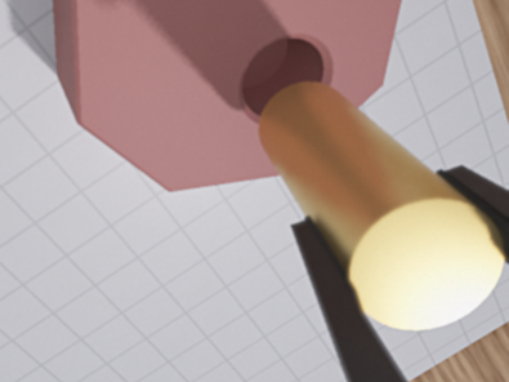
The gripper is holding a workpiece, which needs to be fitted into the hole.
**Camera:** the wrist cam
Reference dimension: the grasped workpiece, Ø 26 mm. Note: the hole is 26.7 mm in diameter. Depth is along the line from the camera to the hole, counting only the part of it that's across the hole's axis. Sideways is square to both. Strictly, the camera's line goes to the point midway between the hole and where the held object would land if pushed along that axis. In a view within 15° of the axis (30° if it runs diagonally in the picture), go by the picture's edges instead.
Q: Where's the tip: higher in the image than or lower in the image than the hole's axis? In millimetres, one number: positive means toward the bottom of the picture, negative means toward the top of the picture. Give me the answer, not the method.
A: +5.8

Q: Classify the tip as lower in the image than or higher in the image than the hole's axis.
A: lower

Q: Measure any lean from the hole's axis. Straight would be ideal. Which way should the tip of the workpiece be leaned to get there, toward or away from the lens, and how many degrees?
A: Toward the lens, 16°

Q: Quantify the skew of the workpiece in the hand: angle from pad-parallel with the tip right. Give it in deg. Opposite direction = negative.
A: 0

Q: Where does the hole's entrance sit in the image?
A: (286, 82)

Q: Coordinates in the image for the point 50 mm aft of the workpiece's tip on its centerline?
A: (373, 205)

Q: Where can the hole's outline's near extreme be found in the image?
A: (259, 57)

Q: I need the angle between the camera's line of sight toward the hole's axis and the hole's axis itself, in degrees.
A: 38°

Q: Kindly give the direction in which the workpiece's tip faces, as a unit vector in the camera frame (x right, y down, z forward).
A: [0.02, -0.35, 0.94]

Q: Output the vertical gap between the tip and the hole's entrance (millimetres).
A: 17.6 mm

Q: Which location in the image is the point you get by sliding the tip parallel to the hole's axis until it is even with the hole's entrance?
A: (276, 99)

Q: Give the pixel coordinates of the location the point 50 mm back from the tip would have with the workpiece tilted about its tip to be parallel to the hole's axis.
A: (419, 233)

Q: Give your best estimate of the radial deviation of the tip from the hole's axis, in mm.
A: 6.0 mm
